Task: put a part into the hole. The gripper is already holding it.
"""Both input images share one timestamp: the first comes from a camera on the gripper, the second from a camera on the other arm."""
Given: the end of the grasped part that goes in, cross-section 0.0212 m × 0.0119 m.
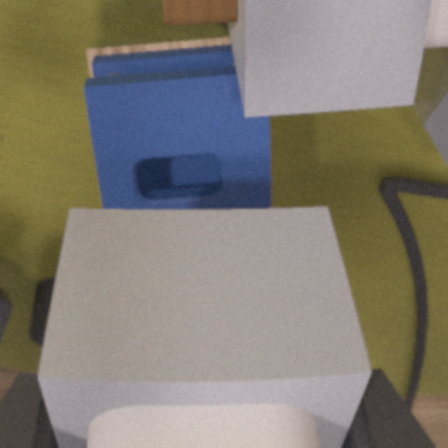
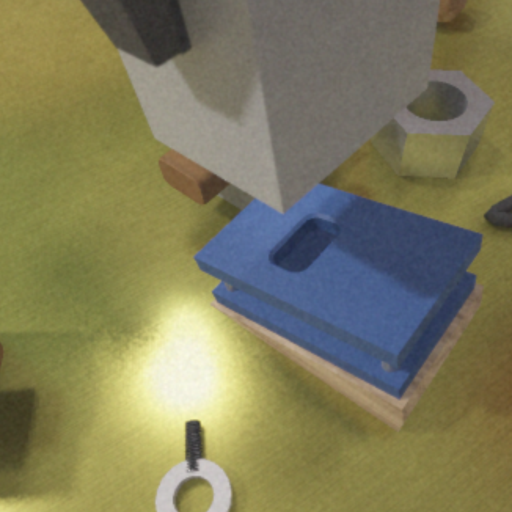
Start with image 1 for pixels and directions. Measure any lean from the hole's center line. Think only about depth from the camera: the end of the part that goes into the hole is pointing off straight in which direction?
Toward the camera
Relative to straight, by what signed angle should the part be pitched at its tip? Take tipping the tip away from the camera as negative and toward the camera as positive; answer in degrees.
-8°
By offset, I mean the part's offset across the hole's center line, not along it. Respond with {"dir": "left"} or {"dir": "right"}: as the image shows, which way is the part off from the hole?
{"dir": "right"}
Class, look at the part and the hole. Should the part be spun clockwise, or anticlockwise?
anticlockwise
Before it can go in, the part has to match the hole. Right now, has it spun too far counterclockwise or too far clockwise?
clockwise
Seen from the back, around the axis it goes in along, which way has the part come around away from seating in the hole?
Clockwise
